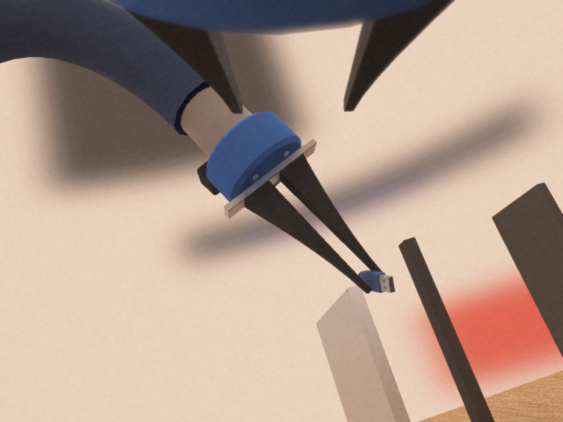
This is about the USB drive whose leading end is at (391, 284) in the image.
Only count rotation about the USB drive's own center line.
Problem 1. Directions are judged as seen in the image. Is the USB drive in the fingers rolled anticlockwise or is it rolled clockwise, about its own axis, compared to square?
clockwise
